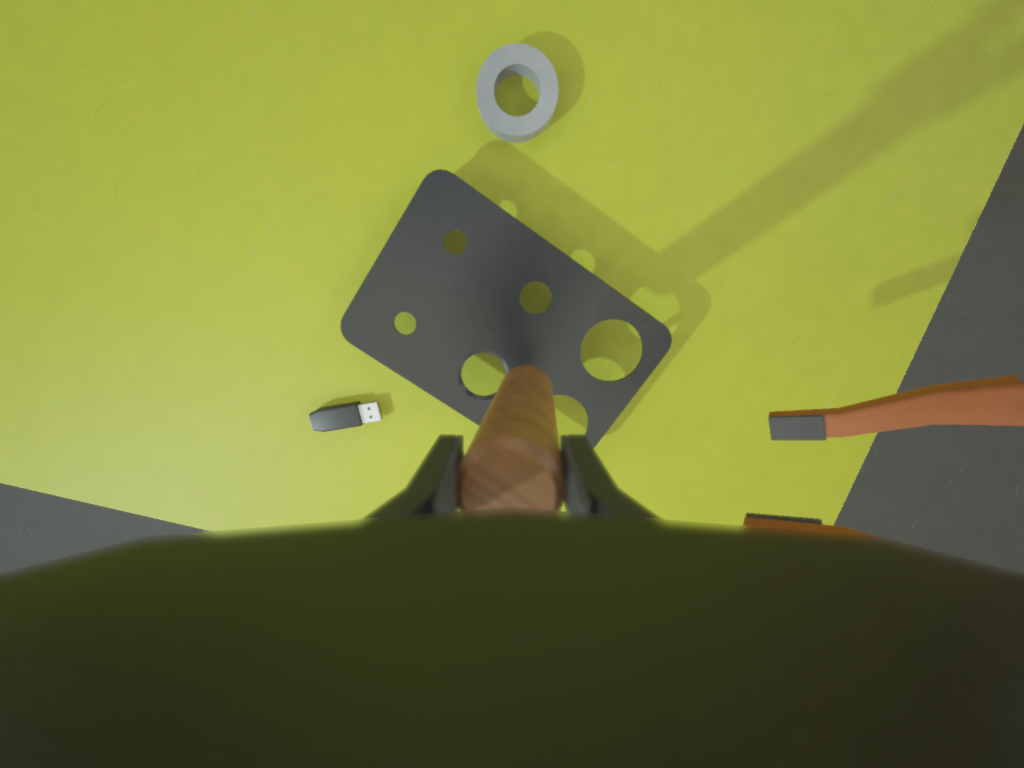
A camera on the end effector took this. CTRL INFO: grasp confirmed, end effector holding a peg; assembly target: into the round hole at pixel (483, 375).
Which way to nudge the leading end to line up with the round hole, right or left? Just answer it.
left
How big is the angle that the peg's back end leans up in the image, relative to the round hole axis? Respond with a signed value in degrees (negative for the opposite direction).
3
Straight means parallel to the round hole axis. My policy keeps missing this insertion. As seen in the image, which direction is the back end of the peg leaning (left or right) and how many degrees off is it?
Left, 4 degrees
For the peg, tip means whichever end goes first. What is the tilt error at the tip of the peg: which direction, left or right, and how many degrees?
Right, 4°
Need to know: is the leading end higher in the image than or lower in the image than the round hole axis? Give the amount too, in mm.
higher, 2.1 mm
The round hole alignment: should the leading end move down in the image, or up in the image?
down
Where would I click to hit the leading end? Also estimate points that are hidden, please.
(526, 390)
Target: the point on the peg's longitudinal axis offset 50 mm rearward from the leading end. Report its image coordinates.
(521, 416)
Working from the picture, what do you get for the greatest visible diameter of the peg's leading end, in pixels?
43 px
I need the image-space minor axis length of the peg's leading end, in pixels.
42 px
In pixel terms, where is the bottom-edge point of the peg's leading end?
(526, 411)
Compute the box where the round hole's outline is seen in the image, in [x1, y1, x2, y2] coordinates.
[461, 353, 505, 396]
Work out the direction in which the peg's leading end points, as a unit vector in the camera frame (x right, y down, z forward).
[0.06, -0.17, 0.98]
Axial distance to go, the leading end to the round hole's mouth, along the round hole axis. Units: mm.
Unclear when looking along the axis: roughly 34 to 60 mm. A side view would settle it.
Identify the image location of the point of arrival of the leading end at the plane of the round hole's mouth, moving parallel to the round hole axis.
(524, 371)
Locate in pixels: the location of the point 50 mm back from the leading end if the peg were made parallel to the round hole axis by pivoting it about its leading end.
(530, 424)
